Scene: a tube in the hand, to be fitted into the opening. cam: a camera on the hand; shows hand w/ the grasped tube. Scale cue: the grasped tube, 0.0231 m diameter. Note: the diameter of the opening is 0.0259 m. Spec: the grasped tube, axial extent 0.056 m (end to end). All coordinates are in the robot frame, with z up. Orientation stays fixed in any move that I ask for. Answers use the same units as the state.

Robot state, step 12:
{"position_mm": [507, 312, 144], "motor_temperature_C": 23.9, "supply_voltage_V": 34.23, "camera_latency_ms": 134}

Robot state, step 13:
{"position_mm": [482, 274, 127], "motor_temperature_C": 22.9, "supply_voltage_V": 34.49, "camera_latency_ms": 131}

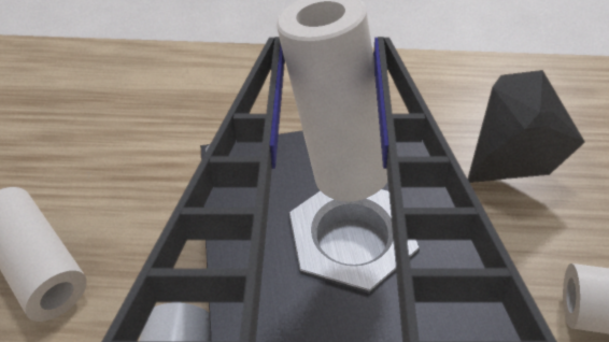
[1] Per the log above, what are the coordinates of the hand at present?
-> [482, 274, 127]
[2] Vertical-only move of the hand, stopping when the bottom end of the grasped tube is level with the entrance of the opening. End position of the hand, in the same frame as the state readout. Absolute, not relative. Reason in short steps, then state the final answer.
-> Now at [482, 274, 127]
Move by [0, 0, -42]
x: 482 + 0 = 482
y: 274 + 0 = 274
z: 127 - 42 = 85
So: [482, 274, 85]
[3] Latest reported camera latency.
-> 131 ms
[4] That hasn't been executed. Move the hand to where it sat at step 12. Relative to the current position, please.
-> [25, 38, 17]
